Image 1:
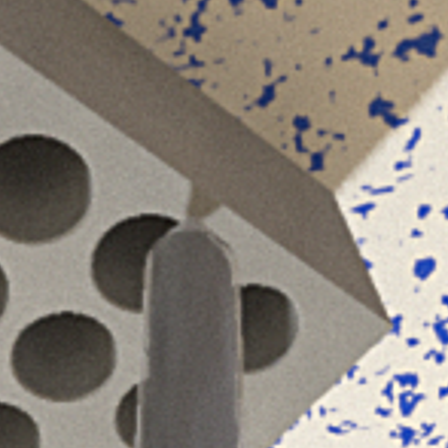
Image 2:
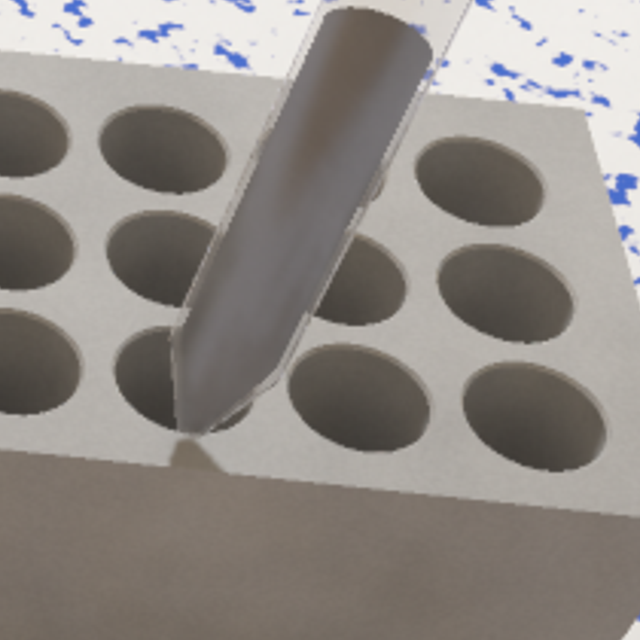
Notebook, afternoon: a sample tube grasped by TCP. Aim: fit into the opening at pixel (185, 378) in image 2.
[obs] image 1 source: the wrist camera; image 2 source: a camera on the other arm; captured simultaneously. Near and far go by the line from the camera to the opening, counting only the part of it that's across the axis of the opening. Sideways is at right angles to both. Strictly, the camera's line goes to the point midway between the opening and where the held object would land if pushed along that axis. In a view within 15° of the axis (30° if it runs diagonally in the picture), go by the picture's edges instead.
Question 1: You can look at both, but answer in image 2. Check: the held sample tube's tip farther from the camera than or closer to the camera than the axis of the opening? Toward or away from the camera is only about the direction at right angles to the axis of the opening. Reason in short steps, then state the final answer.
Image 2: leading end at (190,428), opening at (185,378)
Image 1: leading end at (192,226), opening at (147,264)
Let g be the gap along the axis, d the offset away from image 2's camera, and s the offset to the right in image 2
s ≈ 2.7 mm
In image 2 it looks -5.5 mm out along the axis: 0.72 g + 0.7 d = -5.5
In image 1 it looks 8.0 mm across the axis (right is positive): -0.93 d - 0.37 s = 8.0
Solving: g = 1.8 mm, d = -9.7 mm
So: closer
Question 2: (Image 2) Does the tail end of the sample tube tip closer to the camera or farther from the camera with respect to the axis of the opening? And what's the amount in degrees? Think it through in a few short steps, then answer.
Leading end at (190,428)
50 mm back along its center line: (353,89)
If it were straight, that would be at (312,112)
The difference has a component of 38.7 px farther from the camera
At about 5.87 px/mm, that's 38.7 / 5.87 = 6.6 mm
Its tail end leans asin(6.6 / 50) = 8° that way, so its leading end points closer to the camera
So: farther, 8°
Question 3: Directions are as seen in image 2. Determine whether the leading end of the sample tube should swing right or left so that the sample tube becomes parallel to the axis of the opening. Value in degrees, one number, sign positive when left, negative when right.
-4
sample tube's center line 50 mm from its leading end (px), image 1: (191,433)
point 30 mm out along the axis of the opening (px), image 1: (172,376)
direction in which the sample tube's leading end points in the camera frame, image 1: [-0.01, -0.70, 0.72]
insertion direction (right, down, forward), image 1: [-0.16, -0.68, 0.72]
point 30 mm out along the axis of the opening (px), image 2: (251,202)
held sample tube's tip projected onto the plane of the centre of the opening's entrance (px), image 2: (186,437)
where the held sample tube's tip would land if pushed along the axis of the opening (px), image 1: (190,220)
